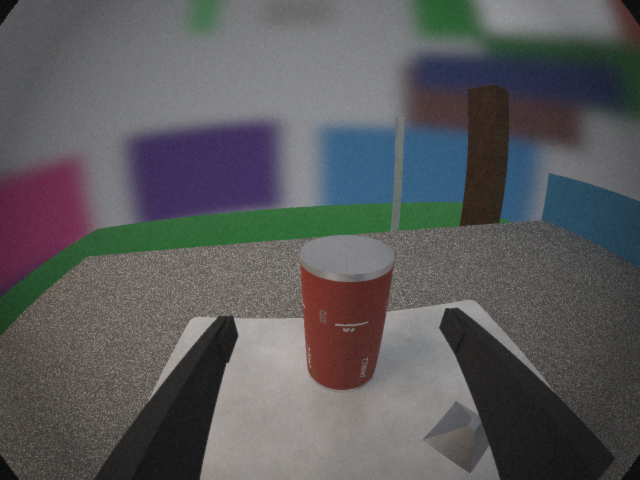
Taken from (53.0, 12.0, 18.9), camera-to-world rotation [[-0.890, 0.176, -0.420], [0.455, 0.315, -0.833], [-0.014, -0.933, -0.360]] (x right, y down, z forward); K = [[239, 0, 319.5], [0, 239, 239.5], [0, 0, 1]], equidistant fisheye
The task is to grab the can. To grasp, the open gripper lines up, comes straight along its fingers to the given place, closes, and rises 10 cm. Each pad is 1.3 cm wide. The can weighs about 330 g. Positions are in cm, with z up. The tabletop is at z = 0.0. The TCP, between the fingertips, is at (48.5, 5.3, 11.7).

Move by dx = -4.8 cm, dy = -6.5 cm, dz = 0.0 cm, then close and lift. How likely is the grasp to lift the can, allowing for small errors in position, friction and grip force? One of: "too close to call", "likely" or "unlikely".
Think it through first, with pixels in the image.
Open fingertips: (285, 254) and (412, 251)
Their height above the table: 11.7 cm
Way in: clear.
The fingers overlap it by 4.1 cm from their tips.
Width at the pads: 6.5 cm
Once gripped, the pads press on it head-on.
Weight: about 330 g
Center of mass: (344, 319)
The pads can hold that.
Answer: likely
